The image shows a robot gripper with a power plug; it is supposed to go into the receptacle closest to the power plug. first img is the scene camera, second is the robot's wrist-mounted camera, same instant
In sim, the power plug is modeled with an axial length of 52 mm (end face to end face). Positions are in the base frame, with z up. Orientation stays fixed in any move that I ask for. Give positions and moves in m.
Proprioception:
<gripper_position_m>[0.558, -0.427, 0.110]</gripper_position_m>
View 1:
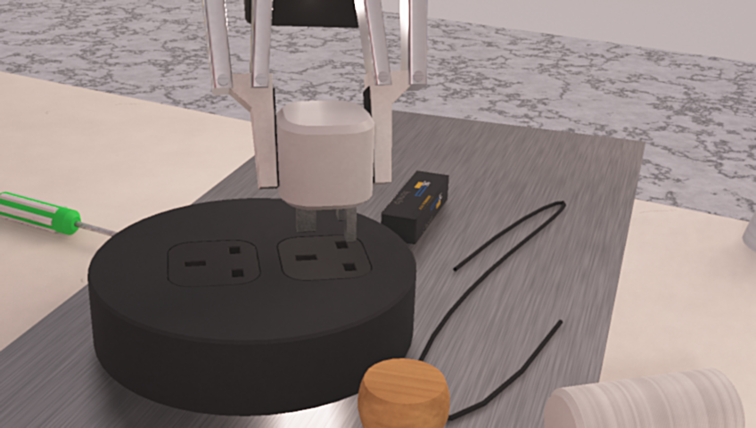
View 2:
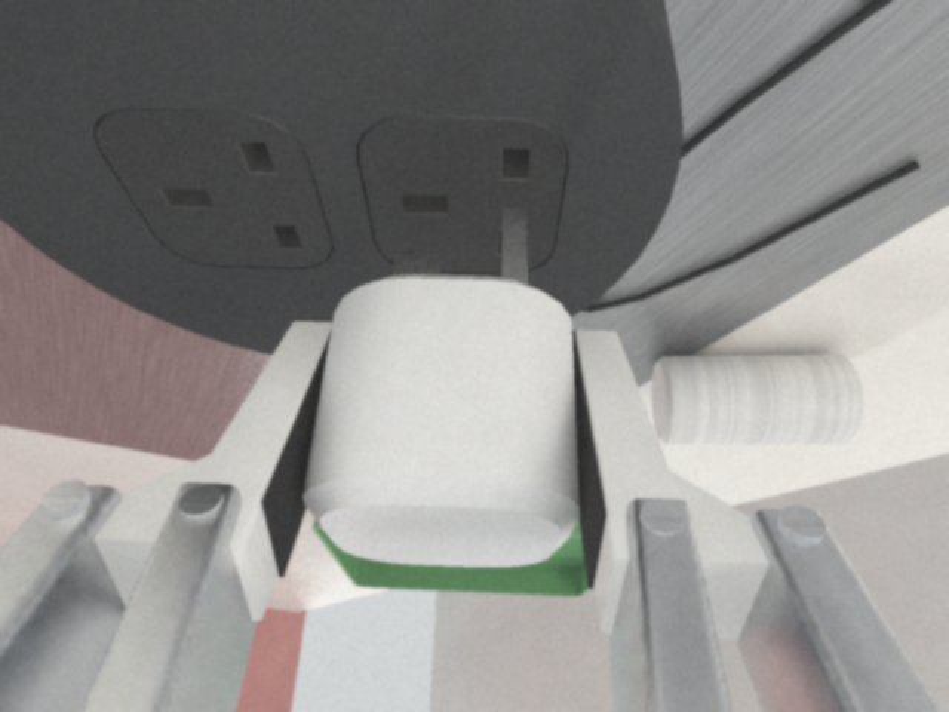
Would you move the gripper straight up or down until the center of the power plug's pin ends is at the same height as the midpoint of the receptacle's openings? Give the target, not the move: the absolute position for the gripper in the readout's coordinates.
[0.558, -0.427, 0.097]
